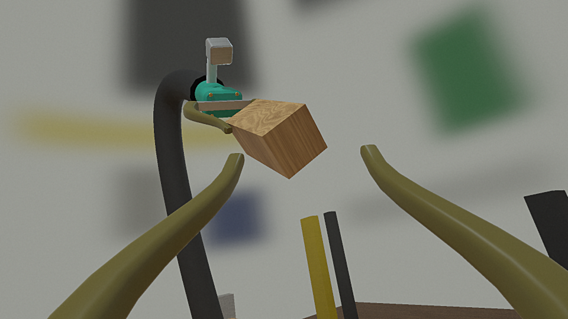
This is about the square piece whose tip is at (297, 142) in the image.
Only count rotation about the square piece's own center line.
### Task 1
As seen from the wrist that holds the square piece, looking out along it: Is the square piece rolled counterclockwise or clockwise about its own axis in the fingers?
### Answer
clockwise
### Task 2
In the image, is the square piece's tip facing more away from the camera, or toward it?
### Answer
toward
